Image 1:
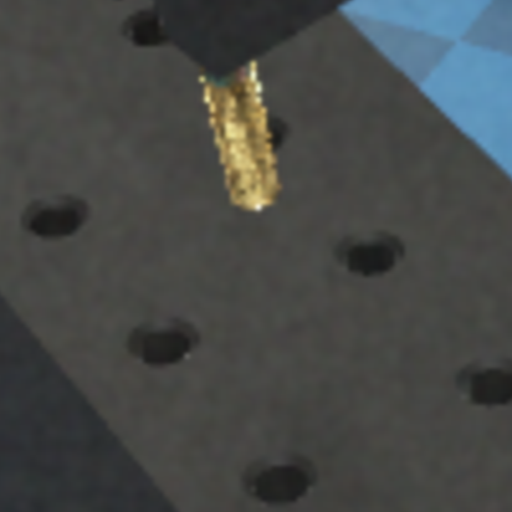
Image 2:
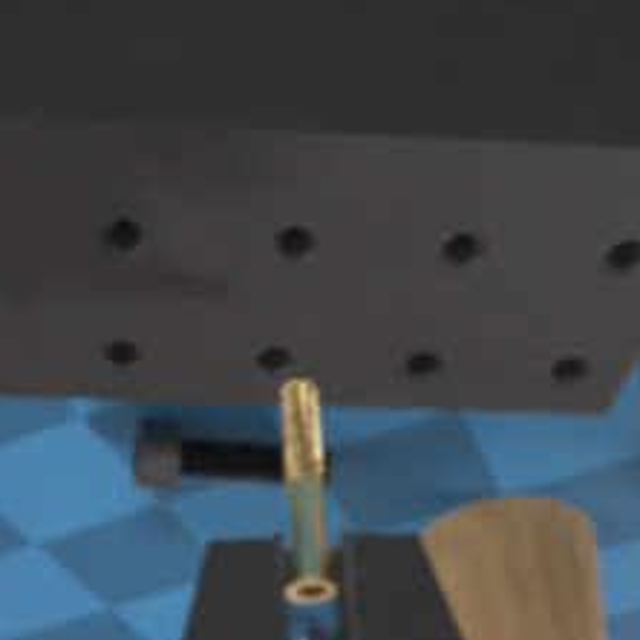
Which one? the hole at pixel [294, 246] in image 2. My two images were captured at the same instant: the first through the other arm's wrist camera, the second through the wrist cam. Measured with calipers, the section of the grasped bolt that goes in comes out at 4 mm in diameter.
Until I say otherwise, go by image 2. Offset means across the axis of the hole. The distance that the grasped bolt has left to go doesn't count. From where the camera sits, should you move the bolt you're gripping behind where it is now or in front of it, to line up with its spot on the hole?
In front

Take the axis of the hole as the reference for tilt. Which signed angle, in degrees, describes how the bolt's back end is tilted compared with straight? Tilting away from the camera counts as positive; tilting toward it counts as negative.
+6°

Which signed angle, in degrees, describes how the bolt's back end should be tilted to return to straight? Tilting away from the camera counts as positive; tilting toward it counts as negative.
-6°

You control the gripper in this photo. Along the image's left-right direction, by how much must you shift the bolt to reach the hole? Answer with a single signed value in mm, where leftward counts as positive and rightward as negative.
-0.9 mm

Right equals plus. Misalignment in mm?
-0.9 mm

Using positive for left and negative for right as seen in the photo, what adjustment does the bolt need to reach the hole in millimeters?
-0.9 mm
